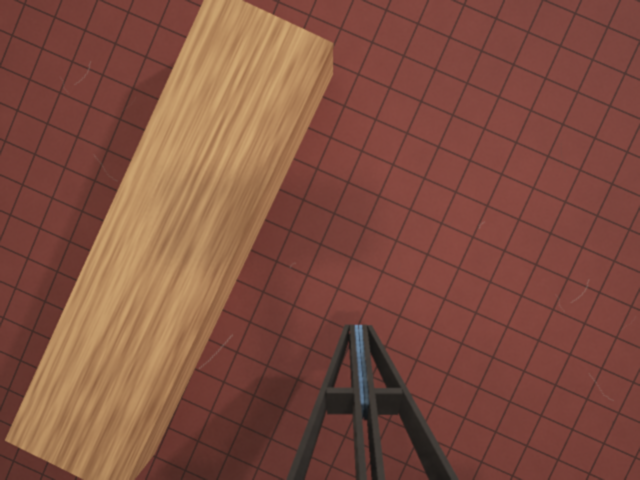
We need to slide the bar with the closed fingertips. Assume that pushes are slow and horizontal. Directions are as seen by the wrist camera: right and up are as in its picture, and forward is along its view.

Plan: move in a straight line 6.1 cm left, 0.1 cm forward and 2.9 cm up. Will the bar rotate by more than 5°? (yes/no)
no

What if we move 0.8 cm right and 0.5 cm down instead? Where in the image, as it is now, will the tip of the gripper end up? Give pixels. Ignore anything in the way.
(383, 349)

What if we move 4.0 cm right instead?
(480, 333)

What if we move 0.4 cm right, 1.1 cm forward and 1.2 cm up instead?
(366, 292)

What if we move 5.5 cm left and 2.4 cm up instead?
(186, 260)
